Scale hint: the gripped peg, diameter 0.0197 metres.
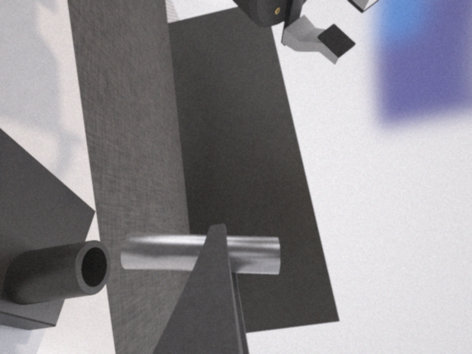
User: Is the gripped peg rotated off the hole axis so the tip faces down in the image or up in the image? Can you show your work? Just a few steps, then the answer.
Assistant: Tip at [129, 250]
50 mm back along its center line: [217, 253]
If it were straight, that would be at [215, 236]
The difference has a component of 17.1 px down in the image
At about 1.87 px/mm, that's 17.1 / 1.87 = 9.1 mm
Its tail end leans asin(9.1 / 50) = 10° that way, so its tip points up in the image
Final answer: Up

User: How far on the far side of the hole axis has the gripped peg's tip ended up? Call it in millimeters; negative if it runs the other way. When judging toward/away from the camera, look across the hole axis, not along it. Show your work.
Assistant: Tip at [129, 250], hole at [95, 266]
Gap along the axis ≈ 19.0 mm
Pushed straight in, it lands at [97, 255]
Its miss has a component of 2.8 px away from the camera
Scale that way ≈ 1.21 px/mm
Offset = 2.8 / 1.21 = 2.3 mm
Final answer: 2.3

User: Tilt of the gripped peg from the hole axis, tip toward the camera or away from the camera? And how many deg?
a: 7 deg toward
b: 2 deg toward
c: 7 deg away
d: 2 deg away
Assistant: a

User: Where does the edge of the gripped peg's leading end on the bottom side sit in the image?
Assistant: [126, 268]

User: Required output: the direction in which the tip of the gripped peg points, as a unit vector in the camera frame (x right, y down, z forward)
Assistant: [-1.00, -0.03, 0.02]

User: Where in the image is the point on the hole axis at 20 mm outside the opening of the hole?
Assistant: [129, 261]
